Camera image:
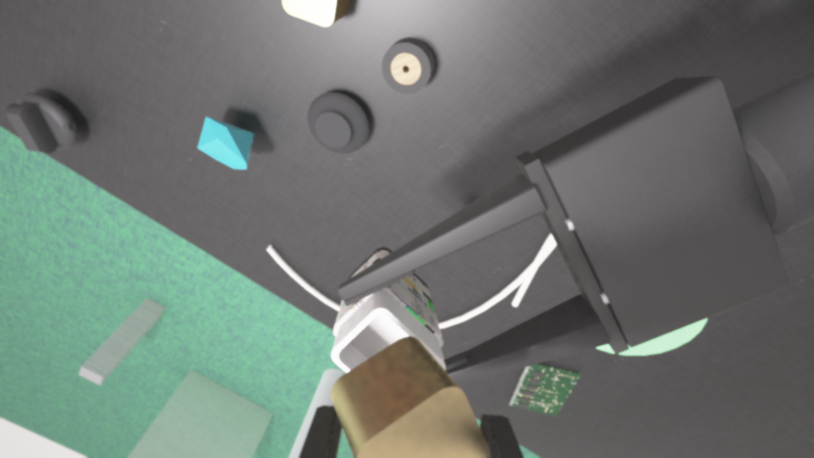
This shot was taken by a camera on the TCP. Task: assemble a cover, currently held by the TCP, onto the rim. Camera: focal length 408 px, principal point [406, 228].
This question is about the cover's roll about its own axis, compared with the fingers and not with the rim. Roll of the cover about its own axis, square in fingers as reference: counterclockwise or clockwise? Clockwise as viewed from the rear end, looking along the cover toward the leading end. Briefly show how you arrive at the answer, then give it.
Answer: Across its leading end, its midline runs from [351, 430] to [435, 373]
Square in the fingers, that would run from [346, 411] to [438, 391]
So it's rolled about 28° counterclockwise
=> Counterclockwise

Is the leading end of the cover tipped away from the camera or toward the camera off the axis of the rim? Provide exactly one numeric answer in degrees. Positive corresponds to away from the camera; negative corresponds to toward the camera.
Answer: -4

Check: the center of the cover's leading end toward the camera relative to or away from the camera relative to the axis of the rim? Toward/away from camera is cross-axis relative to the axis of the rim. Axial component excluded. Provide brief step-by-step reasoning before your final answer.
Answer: Leading end at [394, 400], rim at [389, 361]
Gap along the axis ≈ 20.4 mm
Pushed straight on, it lands at [393, 369]
Its miss has a component of 7.6 px away from the camera
Scale that way ≈ 2.27 px/mm
Offset = 7.6 / 2.27 = 3.3 mm
=> Away

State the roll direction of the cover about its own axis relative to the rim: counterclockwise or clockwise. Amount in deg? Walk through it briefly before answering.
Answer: Across its leading end, its midline runs from [351, 430] to [435, 373]
Matched to the rim, that would run from [361, 439] to [427, 362]
So it's rolled about 21° clockwise
=> Clockwise, 21°

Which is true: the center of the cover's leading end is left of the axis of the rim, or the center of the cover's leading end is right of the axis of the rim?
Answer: Right

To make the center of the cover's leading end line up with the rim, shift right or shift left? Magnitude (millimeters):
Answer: Left, 1.8 mm

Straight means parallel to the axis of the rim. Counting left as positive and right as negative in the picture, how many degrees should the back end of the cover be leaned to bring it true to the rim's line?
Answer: 21°

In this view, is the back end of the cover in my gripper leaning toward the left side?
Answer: No

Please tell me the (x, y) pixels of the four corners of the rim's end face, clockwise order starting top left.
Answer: [326, 355], [380, 303], [450, 367], [397, 415]

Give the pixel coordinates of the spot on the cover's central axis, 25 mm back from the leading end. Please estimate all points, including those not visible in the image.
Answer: [426, 453]

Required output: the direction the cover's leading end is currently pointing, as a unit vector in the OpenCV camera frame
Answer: [-0.40, -0.26, 0.88]

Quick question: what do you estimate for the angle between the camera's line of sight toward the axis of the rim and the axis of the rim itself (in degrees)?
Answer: 30°

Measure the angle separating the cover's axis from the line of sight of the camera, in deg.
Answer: 44°

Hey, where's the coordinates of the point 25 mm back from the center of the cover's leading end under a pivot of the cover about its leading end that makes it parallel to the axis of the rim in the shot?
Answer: [396, 454]

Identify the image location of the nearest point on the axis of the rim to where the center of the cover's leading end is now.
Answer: [389, 392]
